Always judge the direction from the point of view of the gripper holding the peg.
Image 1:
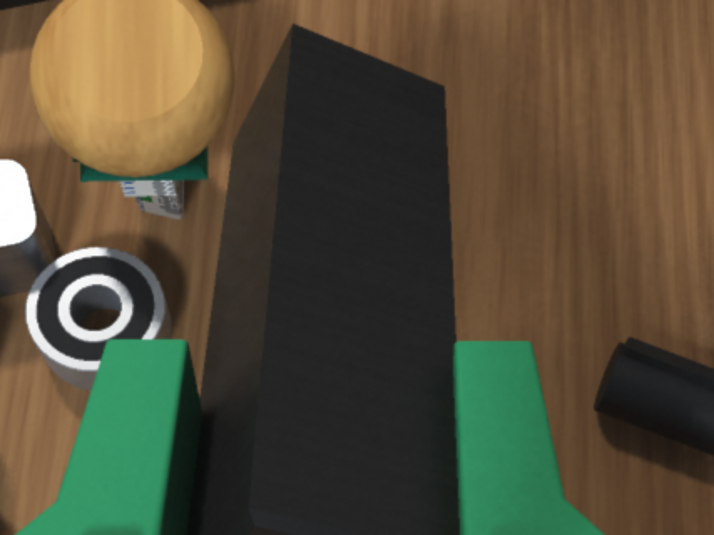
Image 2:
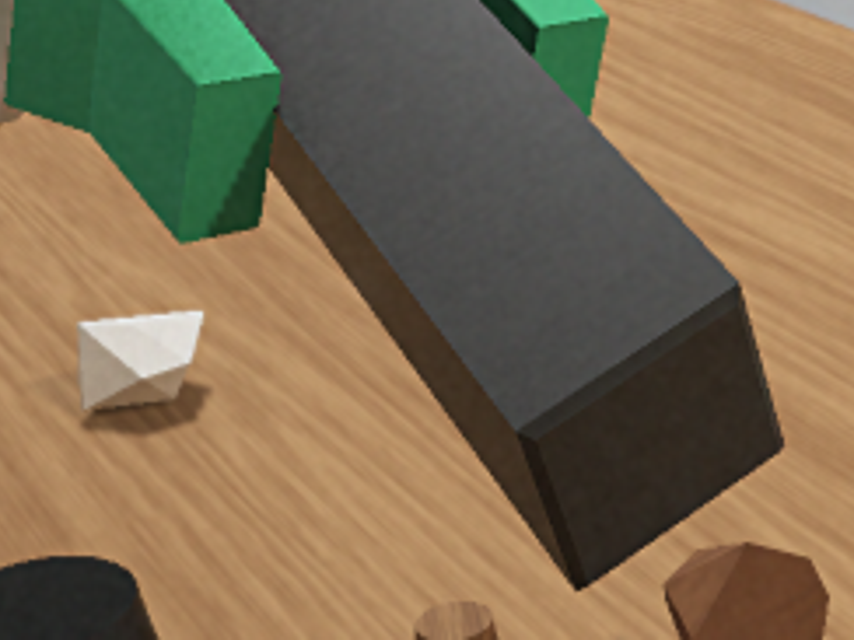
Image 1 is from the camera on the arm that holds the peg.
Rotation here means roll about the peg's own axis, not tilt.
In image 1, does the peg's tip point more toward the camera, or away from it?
away

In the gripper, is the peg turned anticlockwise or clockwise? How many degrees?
clockwise, 25°

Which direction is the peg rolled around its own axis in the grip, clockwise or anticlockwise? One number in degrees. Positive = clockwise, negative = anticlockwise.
25
